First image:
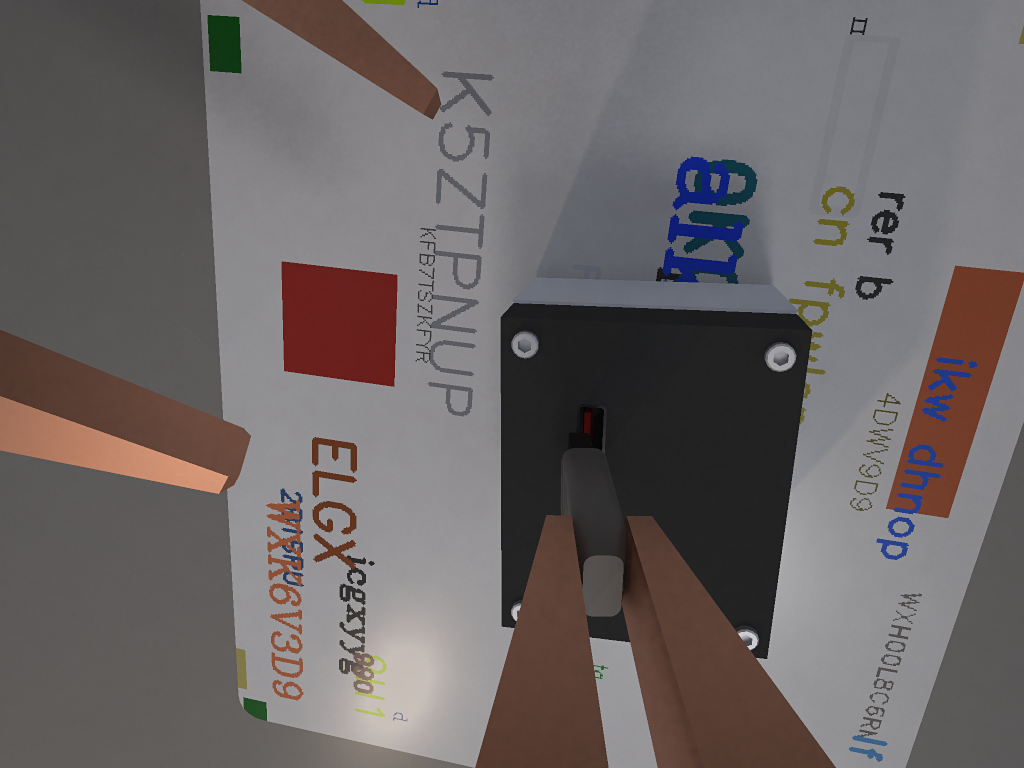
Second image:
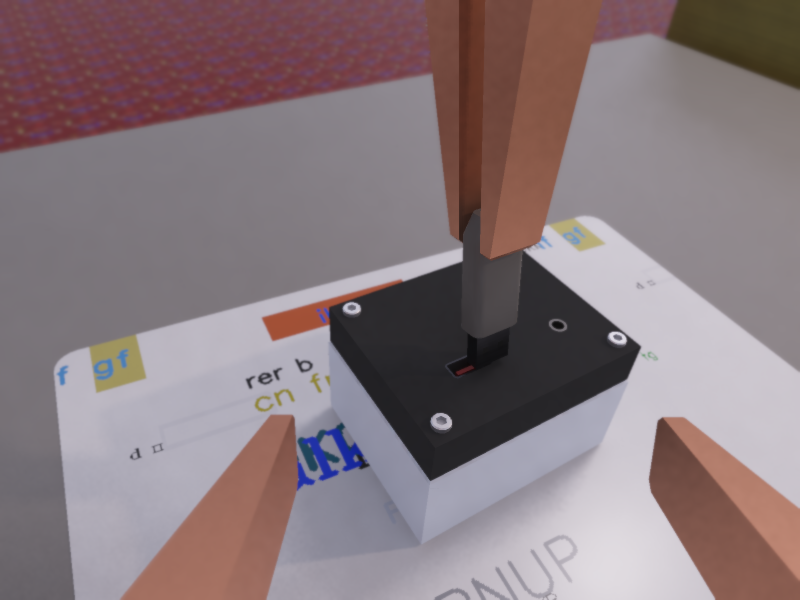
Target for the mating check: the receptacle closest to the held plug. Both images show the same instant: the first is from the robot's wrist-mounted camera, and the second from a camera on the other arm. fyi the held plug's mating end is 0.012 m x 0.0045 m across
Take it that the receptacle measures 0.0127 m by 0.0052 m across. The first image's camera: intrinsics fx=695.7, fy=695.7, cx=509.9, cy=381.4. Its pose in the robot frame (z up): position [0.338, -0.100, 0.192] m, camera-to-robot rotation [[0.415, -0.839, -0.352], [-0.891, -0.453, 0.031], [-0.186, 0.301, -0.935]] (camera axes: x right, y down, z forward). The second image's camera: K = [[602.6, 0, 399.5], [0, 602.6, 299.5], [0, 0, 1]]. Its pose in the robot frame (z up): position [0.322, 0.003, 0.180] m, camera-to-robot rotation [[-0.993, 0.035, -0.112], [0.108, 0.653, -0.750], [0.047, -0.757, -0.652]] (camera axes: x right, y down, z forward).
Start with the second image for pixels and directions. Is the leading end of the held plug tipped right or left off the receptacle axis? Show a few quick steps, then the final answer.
Leading end at (487, 358)
30 mm back along its center line: (491, 269)
If it were straight, that would be at (503, 279)
The difference has a component of 13.3 px left
At about 3.81 px/mm, that's 13.3 / 3.81 = 3.5 mm
Its tail end leans asin(3.5 / 30) = 7° that way, so its leading end points right
Answer: right
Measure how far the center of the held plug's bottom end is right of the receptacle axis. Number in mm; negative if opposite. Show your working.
Leading end at (487, 358), receptacle at (468, 363)
Gap along the axis ≈ 2.2 mm
Pushed straight in, it lands at (486, 363)
Its miss has a component of 17.2 px right
Scale that way ≈ 3.41 px/mm
Offset = 17.2 / 3.41 = 5.0 mm
Answer: 5.0
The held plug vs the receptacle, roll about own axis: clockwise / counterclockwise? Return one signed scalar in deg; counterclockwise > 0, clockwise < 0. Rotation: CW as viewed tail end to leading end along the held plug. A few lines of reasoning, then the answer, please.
Across its leading end, its midline runs from (471, 365) to (503, 351)
Matched to the receptacle, that would run from (471, 365) to (503, 351)
So it's rolled about 0°
Answer: 0
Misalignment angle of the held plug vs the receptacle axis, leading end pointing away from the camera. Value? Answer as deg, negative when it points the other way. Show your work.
If it were straight, the held plug would be seen about 45° from end-on
It's seen about 52° from end-on
Its tail end leans 52 - 45 = 7° away from the camera, so its leading end points towards the camera
Answer: -7
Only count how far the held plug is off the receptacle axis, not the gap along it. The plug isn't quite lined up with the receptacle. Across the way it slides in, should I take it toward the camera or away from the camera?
toward
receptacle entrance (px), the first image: (590, 434)
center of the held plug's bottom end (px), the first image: (578, 457)
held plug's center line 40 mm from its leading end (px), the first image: (597, 560)
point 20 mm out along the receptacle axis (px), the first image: (582, 473)
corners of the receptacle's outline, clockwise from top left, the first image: (579, 406), (604, 408), (601, 462), (577, 460)
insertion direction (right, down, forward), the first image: [0.19, -0.30, 0.94]
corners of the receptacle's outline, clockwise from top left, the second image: (446, 365), (480, 351), (491, 362), (456, 377)
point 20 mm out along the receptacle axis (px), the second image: (477, 313)
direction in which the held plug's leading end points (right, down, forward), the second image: [0.04, 0.85, 0.53]
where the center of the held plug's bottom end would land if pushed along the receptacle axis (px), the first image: (579, 453)
